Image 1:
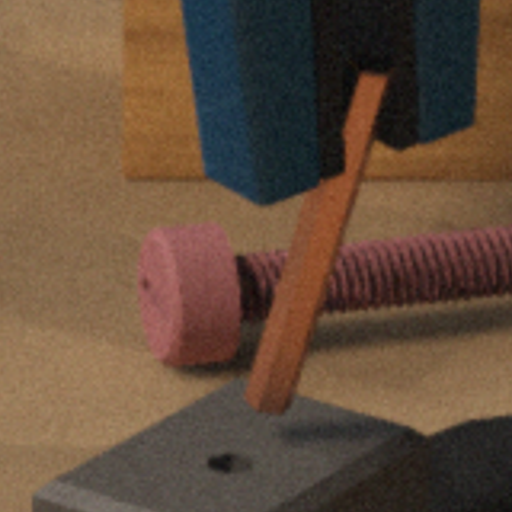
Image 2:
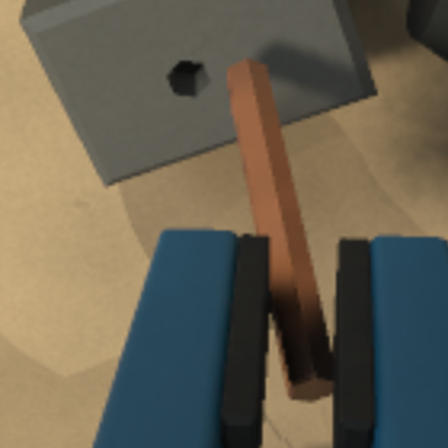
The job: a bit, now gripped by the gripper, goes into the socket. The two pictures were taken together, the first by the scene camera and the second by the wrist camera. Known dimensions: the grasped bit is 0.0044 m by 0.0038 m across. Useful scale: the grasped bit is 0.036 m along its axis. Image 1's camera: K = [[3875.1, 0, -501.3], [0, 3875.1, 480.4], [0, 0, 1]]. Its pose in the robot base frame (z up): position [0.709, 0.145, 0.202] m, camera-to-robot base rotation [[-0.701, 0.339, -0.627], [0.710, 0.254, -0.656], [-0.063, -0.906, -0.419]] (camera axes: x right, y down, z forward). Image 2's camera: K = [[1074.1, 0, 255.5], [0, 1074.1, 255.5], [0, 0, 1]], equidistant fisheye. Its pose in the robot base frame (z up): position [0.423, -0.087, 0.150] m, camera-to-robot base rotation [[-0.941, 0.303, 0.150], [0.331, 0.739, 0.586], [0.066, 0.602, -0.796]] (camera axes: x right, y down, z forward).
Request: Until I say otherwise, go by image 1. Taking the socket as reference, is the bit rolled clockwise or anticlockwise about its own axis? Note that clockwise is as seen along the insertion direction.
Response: Clockwise
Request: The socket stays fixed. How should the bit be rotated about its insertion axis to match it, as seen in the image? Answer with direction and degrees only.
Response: counterclockwise 20 degrees
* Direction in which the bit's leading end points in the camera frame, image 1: [-0.13, 0.80, 0.59]
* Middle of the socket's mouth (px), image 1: [230, 463]
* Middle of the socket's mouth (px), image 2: [188, 79]
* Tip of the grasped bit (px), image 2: [246, 72]
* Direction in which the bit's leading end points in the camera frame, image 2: [-0.15, -0.79, 0.60]
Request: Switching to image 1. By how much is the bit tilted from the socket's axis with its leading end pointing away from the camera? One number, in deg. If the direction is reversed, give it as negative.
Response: 10
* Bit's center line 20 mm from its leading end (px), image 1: [323, 221]
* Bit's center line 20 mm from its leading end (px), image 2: [279, 228]
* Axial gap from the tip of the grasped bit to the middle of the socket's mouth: 3.7 mm
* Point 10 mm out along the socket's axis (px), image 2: [189, 127]
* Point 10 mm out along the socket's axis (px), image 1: [232, 362]
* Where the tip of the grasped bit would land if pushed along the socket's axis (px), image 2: [243, 56]
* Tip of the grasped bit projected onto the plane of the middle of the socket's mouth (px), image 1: [266, 440]
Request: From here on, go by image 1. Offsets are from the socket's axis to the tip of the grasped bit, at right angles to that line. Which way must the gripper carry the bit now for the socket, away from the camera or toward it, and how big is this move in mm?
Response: Toward the camera, 5.3 mm.
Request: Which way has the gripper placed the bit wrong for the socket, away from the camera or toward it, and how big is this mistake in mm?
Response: Away from the camera, 5.3 mm.
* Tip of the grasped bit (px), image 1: [267, 403]
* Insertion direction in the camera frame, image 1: [0.06, 0.91, 0.42]
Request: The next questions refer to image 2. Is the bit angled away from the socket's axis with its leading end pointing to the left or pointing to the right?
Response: Left
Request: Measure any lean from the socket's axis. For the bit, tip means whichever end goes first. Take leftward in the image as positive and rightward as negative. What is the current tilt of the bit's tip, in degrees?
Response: 4°
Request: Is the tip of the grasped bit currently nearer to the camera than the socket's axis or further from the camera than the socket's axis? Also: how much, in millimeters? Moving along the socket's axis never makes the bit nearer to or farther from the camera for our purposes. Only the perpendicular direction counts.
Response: 2.1 mm nearer
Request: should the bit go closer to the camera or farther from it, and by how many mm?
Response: farther from the camera, 2.1 mm
